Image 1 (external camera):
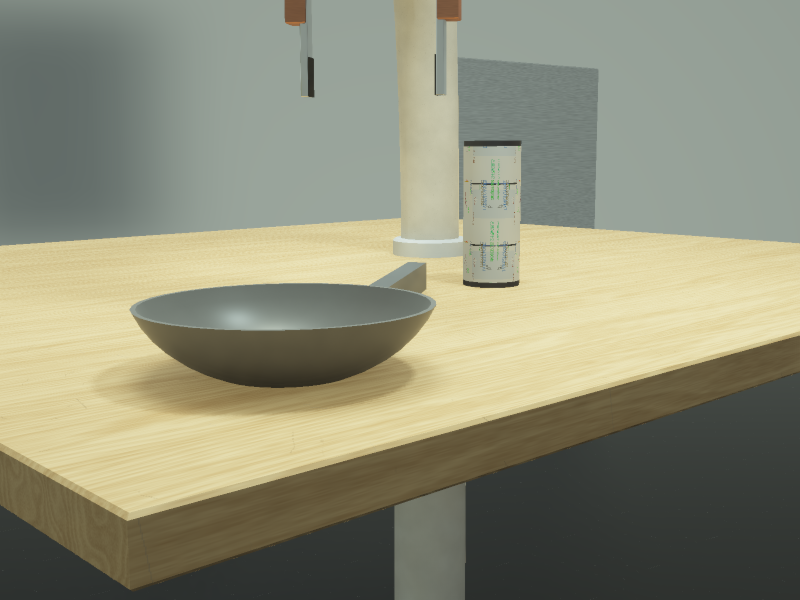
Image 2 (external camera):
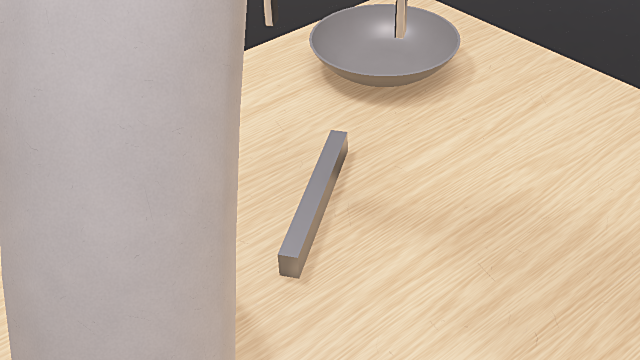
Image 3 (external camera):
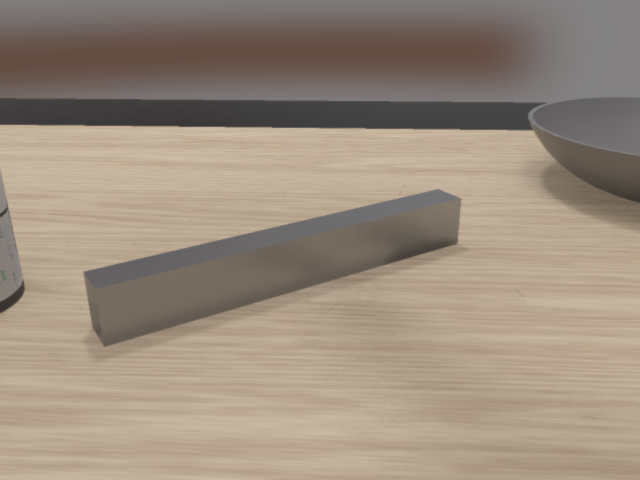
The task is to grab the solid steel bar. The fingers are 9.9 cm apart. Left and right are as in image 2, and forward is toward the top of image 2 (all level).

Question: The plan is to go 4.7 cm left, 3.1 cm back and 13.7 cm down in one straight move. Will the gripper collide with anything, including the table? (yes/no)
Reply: no
